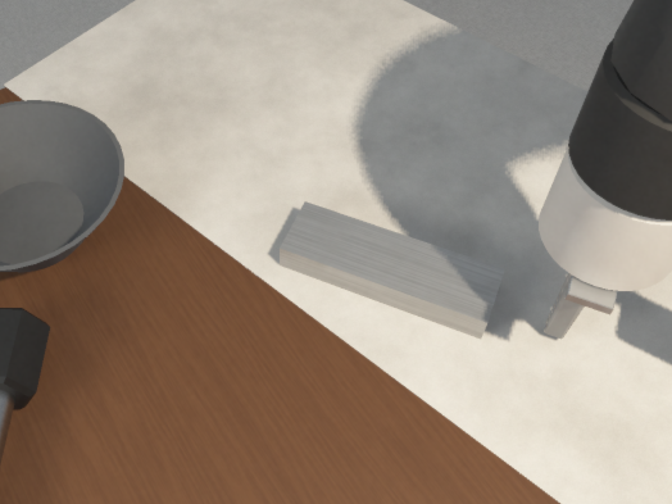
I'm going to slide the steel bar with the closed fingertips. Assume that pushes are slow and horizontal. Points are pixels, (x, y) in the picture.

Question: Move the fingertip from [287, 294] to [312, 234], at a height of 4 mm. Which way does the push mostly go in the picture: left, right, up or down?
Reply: up

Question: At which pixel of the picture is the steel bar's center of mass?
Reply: [389, 267]

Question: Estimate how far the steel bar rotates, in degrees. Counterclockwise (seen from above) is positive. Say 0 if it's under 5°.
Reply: -23
